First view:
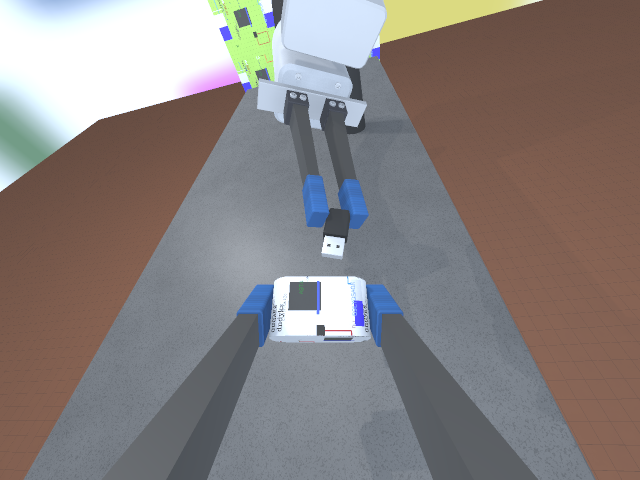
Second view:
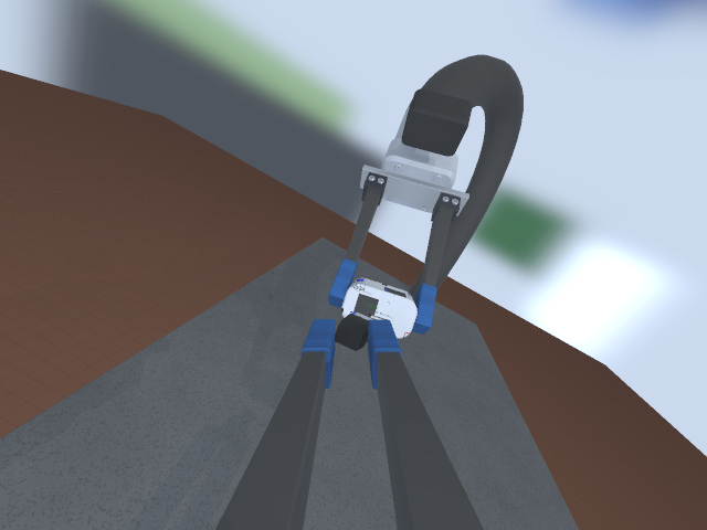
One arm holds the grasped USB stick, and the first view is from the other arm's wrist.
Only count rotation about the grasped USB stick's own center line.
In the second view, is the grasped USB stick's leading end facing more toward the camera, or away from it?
away
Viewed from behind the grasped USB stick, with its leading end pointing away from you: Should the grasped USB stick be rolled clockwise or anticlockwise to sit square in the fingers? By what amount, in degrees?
anticlockwise, 18°
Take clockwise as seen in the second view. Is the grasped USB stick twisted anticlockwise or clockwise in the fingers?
clockwise
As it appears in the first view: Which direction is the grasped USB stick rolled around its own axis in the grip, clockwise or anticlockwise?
anticlockwise
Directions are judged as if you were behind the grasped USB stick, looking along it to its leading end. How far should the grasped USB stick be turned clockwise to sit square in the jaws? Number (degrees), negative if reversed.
-18
